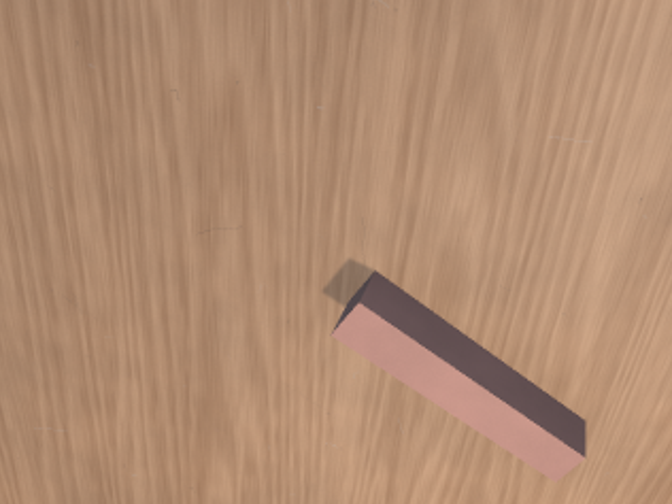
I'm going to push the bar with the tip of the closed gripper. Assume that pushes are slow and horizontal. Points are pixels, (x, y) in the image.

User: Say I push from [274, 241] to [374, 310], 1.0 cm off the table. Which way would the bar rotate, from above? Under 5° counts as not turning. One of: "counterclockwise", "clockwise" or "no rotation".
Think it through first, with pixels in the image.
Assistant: In the image, it goes mostly right.
The center of mass is at [470, 382]. Projected to the push's height, it's at [471, 377].
The push's line passes through the center of mass.
Pushing right, through the center of mass, slides it with almost no turn.
Answer: no rotation
